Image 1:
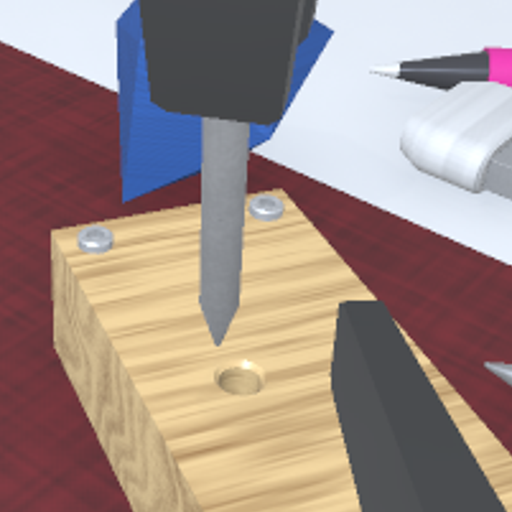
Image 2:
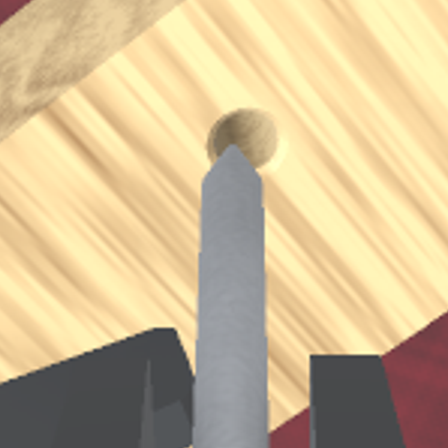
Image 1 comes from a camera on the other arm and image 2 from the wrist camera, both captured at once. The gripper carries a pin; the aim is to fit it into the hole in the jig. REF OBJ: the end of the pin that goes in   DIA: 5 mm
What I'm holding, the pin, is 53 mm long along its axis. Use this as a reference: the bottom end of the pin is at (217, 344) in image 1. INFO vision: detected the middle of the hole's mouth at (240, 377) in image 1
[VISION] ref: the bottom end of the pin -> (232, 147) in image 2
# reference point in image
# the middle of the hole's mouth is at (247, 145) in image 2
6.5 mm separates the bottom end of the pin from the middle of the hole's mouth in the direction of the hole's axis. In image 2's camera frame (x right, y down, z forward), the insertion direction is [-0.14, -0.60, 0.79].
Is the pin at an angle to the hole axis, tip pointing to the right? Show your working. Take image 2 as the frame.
Tip at (232, 147)
30 mm back along its center line: (231, 335)
If it were straight, that would be at (280, 342)
The difference has a component of 45.2 px to the left
At about 14.13 px/mm, that's 45.2 / 14.13 = 3.2 mm
Its tail end leans asin(3.2 / 30) = 6° that way, so its tip points to the right
=> yes
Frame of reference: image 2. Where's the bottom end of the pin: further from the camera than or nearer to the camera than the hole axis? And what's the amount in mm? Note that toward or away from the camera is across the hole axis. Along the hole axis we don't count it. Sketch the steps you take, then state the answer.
Image 2: tip at (232, 147), hole at (247, 145)
Image 1: tip at (217, 344), hole at (240, 377)
Let g be the gap along the axis, d the offset away from image 2's camera, and s the offset to the right in image 2
s ≈ -1.3 mm
In image 2 it looks -0.1 mm out along the axis: 0.47 g + 0.88 d + 0.01 s = -0.1
In image 1 it looks 3.9 mm out along the axis: 0.75 g + 0.05 d + 0.66 s = 3.9
Solving: g = 6.6 mm, d = -3.6 mm
=> nearer, 3.6 mm
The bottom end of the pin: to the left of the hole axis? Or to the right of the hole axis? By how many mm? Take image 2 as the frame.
left, 1.3 mm
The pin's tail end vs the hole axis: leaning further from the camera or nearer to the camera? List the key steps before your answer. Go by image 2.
If it were straight, the pin would be seen about 28° from end-on
It's seen about 26° from end-on
Its tail end leans 28 - 26 = 2° nearer to the camera, so its tip points further from the camera
=> nearer
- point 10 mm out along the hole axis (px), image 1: (247, 318)
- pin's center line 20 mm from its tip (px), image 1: (222, 222)
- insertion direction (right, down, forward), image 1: [-0.03, 0.74, 0.67]
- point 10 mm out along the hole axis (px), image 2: (261, 200)
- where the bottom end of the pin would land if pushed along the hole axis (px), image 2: (224, 112)
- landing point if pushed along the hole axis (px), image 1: (213, 382)
